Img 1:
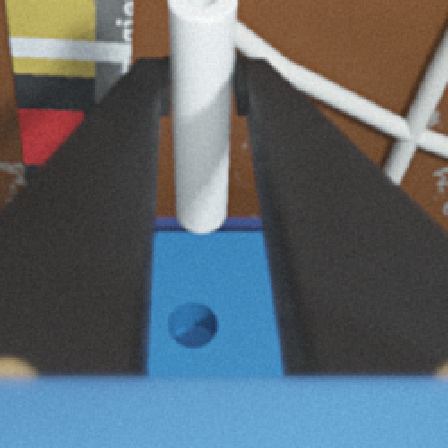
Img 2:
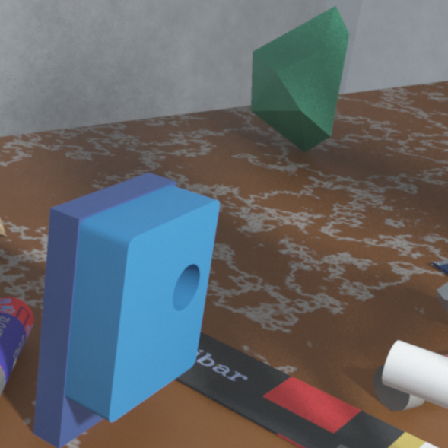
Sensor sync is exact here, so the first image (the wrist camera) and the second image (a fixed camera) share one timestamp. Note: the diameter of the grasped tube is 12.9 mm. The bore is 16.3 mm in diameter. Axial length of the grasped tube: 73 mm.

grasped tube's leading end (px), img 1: [200, 211]
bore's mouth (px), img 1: [193, 324]
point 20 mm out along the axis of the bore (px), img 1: [193, 293]
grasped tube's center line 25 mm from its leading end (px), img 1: [201, 151]
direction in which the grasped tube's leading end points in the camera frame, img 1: [0.01, 0.69, 0.73]
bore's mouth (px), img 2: [186, 287]
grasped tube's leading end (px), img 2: [391, 362]
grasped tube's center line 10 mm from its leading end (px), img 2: [428, 375]
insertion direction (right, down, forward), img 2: [-0.76, -0.29, 0.58]
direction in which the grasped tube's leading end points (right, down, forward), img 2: [-0.77, -0.26, 0.58]
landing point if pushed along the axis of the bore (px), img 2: [185, 280]
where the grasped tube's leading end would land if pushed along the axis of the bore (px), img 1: [197, 333]
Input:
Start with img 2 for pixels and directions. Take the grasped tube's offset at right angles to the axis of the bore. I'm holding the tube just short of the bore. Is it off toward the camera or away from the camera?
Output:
It's off toward the camera.
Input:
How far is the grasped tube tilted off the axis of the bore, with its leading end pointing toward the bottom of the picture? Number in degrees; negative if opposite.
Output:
+2
